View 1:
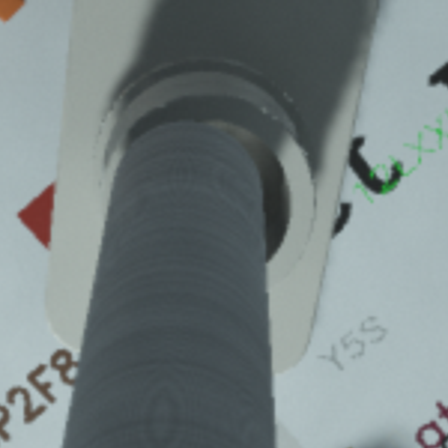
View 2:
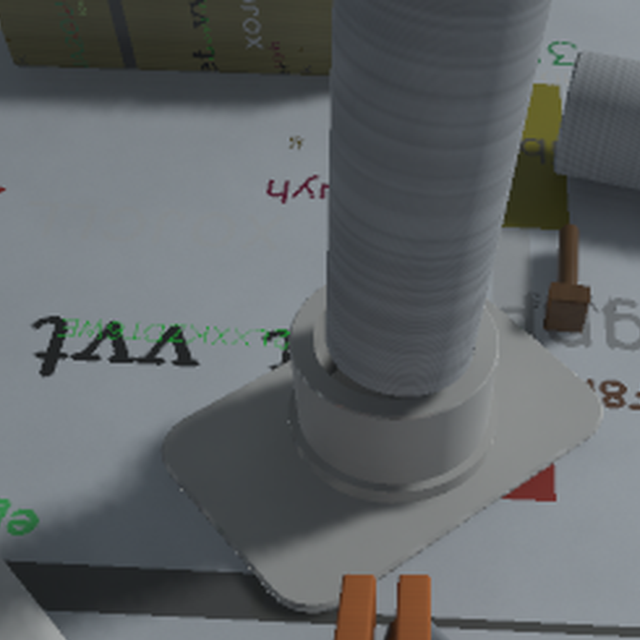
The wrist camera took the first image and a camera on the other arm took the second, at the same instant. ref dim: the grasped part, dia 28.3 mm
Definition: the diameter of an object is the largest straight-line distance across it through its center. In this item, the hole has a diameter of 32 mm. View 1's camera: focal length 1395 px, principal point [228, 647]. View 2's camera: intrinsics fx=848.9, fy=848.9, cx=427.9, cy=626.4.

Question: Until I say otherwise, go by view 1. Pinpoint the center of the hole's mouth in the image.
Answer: [208, 207]
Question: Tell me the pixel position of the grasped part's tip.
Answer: [187, 198]
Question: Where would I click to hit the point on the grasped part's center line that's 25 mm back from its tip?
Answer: [183, 248]
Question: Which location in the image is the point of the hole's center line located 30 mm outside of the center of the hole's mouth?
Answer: [214, 258]
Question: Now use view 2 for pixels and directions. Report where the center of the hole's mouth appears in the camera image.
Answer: [394, 337]
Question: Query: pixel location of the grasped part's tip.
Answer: [400, 340]
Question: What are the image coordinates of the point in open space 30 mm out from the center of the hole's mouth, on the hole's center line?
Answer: [396, 198]
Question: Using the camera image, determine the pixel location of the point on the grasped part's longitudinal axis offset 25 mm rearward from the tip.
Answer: [414, 222]
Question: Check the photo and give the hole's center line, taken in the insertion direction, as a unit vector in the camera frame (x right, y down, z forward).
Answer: [-0.04, 0.47, 0.88]
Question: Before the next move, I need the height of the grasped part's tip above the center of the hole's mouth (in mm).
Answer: 4.0
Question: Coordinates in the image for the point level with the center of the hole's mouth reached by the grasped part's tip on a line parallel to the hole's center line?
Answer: [399, 356]
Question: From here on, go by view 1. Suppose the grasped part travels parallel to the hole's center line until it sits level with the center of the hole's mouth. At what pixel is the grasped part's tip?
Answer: [186, 192]
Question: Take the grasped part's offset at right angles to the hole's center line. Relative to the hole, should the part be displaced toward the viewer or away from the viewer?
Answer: Away from the viewer
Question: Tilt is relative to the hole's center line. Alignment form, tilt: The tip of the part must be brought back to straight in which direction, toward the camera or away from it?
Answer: The tip must be brought back 3° away from the camera.
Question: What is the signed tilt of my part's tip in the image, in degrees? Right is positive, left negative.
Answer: 3°
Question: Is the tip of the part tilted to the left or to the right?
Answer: The tip is tilted to the right.
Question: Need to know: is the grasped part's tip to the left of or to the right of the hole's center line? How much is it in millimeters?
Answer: 3.7 mm left
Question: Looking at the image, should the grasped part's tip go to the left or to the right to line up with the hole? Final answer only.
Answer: Right
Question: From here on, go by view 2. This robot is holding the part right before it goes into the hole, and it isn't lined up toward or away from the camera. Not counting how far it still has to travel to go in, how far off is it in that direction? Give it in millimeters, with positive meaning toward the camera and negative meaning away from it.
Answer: +4.9 mm
